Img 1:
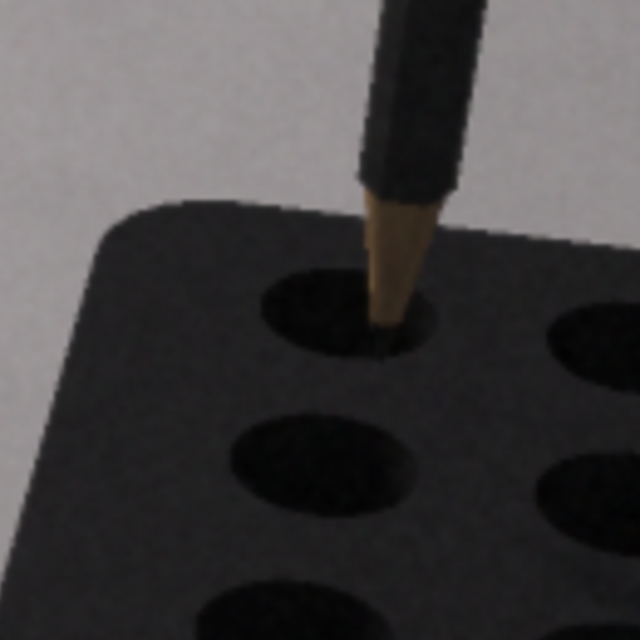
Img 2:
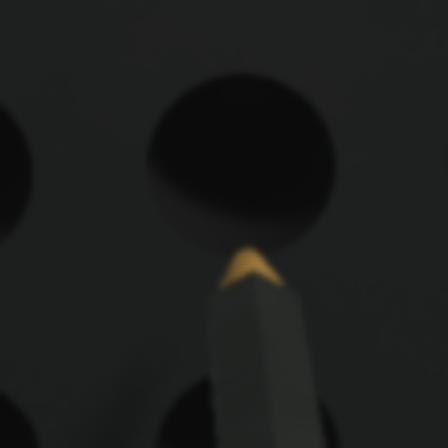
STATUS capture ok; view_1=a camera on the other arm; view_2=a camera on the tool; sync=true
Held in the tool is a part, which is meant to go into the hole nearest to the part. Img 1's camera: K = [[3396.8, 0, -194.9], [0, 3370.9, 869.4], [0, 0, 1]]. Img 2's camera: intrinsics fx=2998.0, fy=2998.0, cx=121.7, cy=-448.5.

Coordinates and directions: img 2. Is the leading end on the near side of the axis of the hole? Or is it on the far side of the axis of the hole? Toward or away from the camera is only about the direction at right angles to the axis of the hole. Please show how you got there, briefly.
Img 2: leading end at (245, 247), hole at (241, 166)
Img 1: leading end at (380, 360), hole at (323, 464)
Let g be the gap along the axis, d the offset away from img 2's camera, and s the offset to the right in img 2
s ≈ -0.5 mm
In img 2 it looks 5.9 mm out along the axis: 0.3 g + 0.95 d = 5.9
In img 1 it looks 8.4 mm out along the axis: 0.84 g + 0.05 d + 0.54 s = 8.4
Solving: g = 10.1 mm, d = 3.0 mm
So: Far side
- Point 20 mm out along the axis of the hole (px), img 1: (355, 239)
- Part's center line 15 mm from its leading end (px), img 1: (406, 185)
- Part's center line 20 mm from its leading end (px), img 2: (257, 345)
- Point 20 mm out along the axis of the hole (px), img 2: (252, 251)
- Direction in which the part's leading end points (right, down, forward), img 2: [0.00, -0.10, 0.99]
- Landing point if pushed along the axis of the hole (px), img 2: (240, 204)
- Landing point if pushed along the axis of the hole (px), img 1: (363, 470)
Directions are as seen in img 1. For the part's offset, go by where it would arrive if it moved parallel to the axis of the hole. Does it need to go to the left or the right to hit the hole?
left
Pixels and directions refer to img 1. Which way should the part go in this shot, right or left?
It should go left.
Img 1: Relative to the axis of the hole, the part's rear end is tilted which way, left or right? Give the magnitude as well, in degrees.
0°
